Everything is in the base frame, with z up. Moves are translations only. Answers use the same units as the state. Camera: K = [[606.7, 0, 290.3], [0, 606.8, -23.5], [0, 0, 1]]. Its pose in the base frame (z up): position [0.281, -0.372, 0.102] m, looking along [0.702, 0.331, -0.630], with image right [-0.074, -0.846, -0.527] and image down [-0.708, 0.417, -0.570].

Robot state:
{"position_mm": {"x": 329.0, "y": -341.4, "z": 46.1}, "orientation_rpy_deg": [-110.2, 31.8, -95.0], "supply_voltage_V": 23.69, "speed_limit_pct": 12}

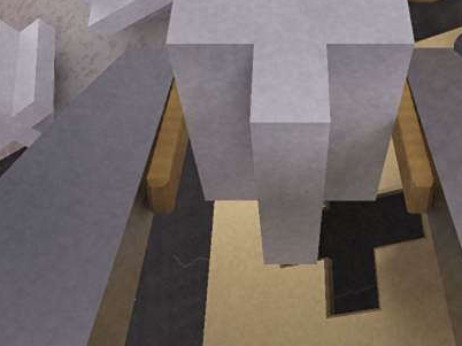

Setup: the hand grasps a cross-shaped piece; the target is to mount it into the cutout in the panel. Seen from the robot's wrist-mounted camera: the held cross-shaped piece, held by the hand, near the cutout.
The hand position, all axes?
{"x": 329.0, "y": -341.4, "z": 46.1}
